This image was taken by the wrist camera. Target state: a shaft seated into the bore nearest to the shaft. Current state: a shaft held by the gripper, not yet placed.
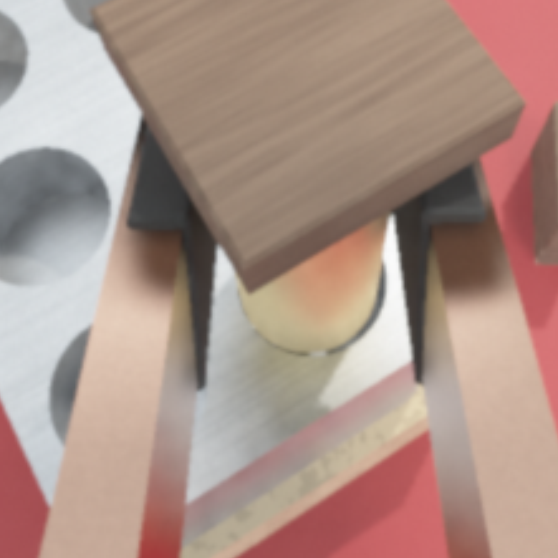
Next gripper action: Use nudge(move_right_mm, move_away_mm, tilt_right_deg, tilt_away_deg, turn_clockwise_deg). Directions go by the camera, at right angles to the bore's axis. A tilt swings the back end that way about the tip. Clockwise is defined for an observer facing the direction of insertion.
nudge(0.8, 0.6, 0, 0, 0)
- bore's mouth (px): (312, 279)
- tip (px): (307, 283)
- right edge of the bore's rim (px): (387, 279)
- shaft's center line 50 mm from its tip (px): (305, 173)
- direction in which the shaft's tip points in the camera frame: [0.01, 0.46, 0.89]
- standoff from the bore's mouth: 0.2 mm
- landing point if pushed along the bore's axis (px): (307, 283)
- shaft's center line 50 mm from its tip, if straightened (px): (305, 174)
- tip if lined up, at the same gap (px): (312, 279)
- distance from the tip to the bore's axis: 1.0 mm
